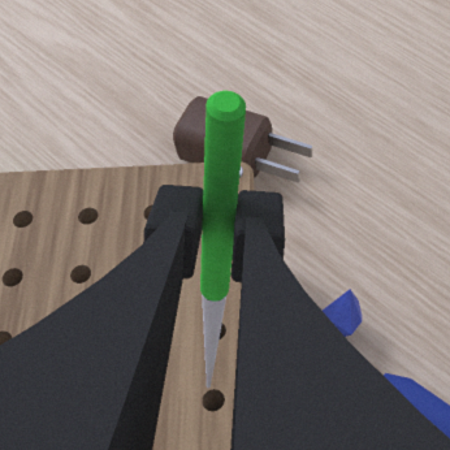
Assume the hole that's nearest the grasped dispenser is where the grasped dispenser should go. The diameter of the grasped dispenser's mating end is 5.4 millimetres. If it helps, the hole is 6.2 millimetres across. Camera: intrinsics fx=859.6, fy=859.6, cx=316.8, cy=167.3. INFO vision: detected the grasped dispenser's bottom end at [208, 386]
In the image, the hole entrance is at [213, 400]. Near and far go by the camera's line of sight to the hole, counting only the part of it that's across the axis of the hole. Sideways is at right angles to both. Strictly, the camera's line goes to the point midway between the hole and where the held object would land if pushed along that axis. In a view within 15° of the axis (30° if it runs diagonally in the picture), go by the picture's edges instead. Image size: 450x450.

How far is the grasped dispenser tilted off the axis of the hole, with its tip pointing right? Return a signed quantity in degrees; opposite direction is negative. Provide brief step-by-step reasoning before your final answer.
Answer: Tip at [208, 386]
50 mm back along its center line: [213, 300]
If it were straight, that would be at [178, 300]
The difference has a component of 33.2 px right
At about 4.78 px/mm, that's 33.2 / 4.78 = 6.9 mm
Its rear end leans asin(6.9 / 50) = 8° that way, so its tip points left
So: -8
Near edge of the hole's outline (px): [216, 410]
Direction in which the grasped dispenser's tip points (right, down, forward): [-0.13, 0.57, 0.81]
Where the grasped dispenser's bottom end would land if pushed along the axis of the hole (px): [213, 400]
